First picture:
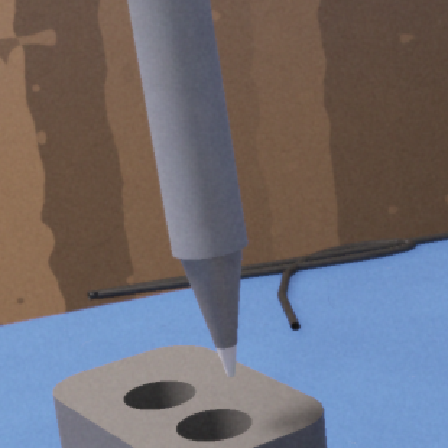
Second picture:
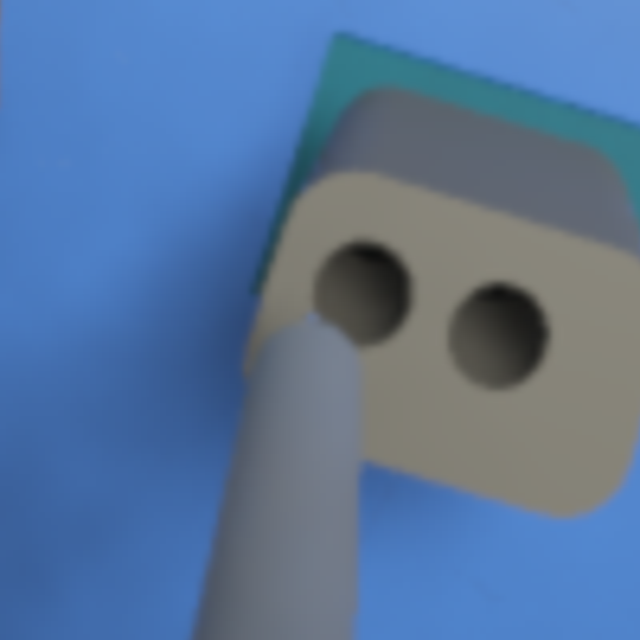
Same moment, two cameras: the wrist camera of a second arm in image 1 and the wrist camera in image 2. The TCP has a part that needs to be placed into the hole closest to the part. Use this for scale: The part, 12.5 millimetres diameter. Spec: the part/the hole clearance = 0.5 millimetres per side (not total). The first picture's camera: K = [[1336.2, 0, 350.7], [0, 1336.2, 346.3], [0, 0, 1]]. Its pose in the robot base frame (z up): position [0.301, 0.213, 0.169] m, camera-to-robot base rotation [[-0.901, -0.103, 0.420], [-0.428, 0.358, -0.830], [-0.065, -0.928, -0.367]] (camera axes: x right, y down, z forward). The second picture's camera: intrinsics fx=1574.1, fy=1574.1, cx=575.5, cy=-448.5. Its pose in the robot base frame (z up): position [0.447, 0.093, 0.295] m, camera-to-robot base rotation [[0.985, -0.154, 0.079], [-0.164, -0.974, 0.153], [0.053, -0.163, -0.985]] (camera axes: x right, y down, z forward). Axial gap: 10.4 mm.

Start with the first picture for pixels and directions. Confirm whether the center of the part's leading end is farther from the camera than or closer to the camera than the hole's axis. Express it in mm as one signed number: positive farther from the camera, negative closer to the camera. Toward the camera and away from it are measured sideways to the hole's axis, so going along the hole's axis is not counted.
-3.7
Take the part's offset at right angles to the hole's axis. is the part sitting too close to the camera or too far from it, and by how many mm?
too close to the camera, 3.7 mm
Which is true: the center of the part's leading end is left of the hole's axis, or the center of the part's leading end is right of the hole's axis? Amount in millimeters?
Right, 3.8 mm
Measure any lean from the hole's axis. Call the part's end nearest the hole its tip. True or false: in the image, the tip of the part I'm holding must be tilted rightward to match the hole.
False
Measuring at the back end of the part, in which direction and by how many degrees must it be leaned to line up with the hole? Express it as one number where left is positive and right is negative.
-3°
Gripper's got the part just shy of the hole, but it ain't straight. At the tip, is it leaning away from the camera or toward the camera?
Toward
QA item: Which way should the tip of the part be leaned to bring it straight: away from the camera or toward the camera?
The tip should be leaned 3° away from the camera.
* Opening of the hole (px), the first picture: (214, 424)
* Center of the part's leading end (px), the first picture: (231, 376)
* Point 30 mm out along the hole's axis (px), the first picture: (195, 262)
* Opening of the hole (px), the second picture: (362, 293)
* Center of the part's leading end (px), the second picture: (313, 317)
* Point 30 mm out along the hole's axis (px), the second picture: (341, 373)
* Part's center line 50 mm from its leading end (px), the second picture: (293, 482)
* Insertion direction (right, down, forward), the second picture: [-0.05, 0.16, 0.99]
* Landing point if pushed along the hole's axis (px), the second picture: (322, 293)
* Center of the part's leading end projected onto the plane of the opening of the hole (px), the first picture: (237, 431)
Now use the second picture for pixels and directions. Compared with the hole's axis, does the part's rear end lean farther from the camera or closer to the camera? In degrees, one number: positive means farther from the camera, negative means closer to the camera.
-1
